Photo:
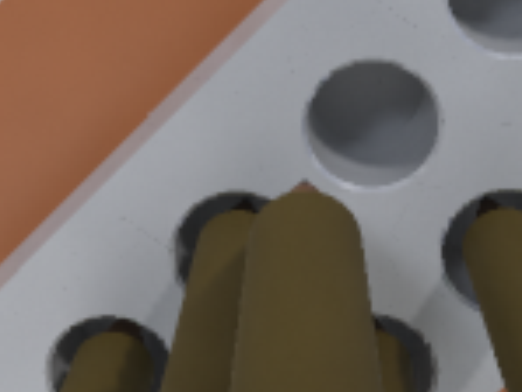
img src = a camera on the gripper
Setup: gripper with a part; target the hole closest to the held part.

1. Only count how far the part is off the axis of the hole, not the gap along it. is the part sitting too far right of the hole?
no
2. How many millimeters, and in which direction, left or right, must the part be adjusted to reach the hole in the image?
10 mm, right
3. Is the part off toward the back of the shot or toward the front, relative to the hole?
Toward the back
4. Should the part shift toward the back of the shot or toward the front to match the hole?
Toward the front
